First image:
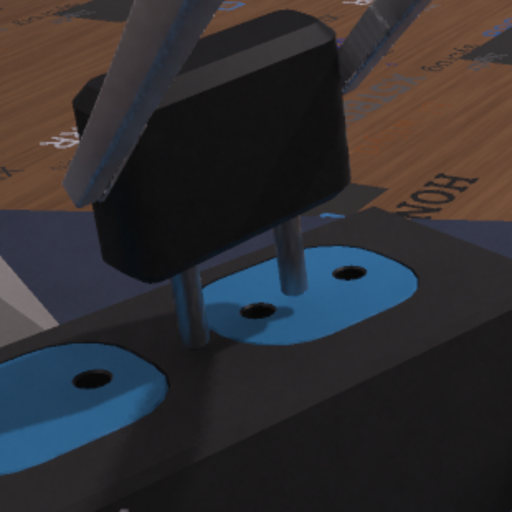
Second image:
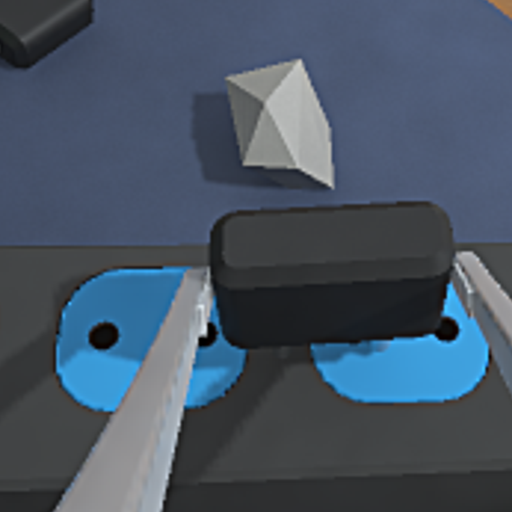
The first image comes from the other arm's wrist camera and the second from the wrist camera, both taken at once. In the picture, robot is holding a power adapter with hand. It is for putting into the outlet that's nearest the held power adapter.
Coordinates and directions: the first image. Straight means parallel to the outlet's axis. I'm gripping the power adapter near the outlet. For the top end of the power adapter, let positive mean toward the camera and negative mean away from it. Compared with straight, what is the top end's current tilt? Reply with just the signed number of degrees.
5

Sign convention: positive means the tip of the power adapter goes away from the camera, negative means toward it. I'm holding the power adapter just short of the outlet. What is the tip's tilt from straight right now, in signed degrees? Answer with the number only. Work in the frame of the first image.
5

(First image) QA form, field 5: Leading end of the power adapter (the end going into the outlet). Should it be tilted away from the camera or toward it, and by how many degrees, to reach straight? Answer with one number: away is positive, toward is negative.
-5°

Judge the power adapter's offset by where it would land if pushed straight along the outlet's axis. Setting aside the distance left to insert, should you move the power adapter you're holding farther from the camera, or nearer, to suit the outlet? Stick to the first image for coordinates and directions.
Farther

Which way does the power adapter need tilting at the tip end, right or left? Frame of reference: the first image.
Left

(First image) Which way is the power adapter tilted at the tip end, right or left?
Right

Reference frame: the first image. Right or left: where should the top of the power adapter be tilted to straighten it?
right

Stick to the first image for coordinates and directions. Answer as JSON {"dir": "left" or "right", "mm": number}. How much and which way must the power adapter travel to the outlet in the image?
{"dir": "right", "mm": 9.4}

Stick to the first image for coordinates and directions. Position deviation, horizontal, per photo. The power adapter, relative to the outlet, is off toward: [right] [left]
Left
